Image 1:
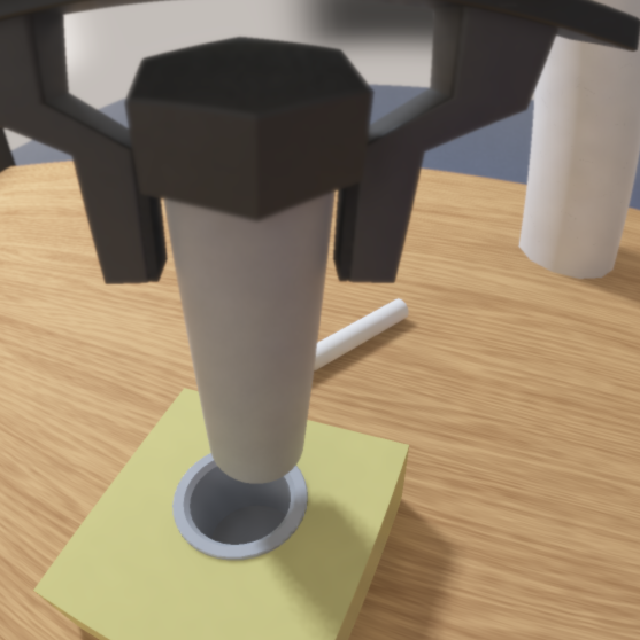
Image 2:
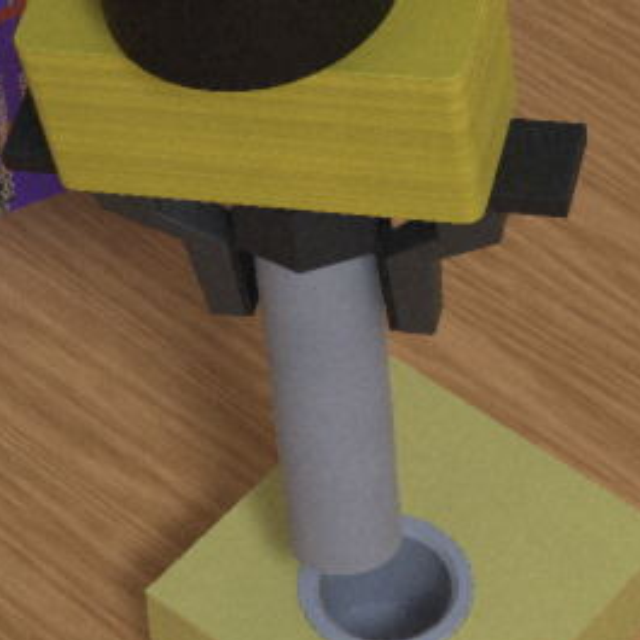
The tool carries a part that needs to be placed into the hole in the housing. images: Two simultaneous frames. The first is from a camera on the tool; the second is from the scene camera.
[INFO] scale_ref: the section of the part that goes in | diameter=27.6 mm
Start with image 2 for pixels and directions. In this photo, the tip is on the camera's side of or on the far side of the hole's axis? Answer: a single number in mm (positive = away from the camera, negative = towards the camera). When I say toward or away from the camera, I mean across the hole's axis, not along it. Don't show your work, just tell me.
-2.4

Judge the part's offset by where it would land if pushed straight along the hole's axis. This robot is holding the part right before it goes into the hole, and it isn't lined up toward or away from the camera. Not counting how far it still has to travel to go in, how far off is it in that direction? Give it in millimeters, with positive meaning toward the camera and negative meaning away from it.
+2.4 mm

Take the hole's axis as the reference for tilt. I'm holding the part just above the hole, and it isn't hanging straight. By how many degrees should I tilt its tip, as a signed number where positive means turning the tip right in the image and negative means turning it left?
-5°

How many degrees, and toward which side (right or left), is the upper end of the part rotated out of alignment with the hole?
5° to the left

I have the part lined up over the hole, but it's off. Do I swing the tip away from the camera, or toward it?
Away from the camera.

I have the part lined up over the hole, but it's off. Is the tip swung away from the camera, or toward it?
Toward the camera.

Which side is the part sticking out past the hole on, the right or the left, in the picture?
left

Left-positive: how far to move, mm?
-9.9 mm
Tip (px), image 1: (256, 440)
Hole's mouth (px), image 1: (238, 496)
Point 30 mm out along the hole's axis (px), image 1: (219, 437)
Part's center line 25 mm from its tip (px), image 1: (255, 392)
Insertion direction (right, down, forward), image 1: [0.13, 0.73, 0.67]
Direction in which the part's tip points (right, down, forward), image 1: [0.00, 0.59, 0.81]
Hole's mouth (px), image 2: (385, 582)
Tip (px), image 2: (345, 537)
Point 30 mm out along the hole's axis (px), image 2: (387, 510)
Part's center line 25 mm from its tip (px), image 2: (337, 457)
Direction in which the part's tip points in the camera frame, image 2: [0.08, 0.70, 0.70]
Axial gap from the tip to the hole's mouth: 22.2 mm
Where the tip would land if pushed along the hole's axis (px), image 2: (345, 590)
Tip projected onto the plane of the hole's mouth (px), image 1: (266, 483)
